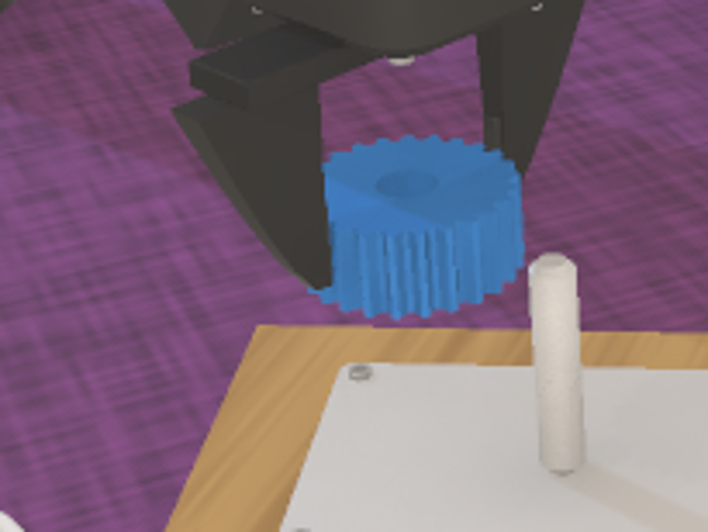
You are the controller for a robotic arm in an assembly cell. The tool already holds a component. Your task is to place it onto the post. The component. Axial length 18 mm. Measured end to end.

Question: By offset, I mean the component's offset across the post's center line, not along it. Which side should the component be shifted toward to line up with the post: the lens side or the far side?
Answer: the far side
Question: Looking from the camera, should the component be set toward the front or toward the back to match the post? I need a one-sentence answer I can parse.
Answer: It should be set toward the back.
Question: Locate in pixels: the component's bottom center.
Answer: (412, 262)
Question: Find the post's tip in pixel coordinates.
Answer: (551, 260)
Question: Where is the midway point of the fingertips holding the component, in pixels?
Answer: (413, 239)
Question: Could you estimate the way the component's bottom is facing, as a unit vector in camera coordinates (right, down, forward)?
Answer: [0.06, 0.96, 0.29]
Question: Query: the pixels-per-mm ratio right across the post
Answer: 4.7
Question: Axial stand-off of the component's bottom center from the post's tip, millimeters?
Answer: 8.9 mm
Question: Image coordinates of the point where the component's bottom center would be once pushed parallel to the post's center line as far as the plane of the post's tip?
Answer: (415, 300)
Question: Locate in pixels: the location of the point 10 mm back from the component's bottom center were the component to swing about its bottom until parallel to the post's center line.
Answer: (409, 218)
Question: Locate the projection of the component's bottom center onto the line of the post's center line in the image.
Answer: (549, 223)
